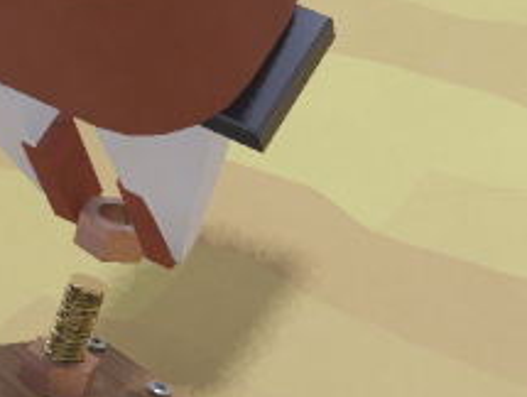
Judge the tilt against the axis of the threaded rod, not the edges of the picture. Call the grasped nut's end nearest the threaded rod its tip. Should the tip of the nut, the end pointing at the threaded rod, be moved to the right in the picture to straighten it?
No

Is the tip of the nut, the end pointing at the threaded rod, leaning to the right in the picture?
Yes

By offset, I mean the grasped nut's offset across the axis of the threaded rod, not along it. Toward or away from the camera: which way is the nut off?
Toward the camera

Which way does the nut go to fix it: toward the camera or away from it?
Away from the camera, 4.2 mm.

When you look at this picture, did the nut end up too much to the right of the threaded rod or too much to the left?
right

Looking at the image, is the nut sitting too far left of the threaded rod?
No

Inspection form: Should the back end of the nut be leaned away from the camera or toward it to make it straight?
The back end should be leaned 8° away from the camera.

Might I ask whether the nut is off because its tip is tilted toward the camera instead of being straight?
No
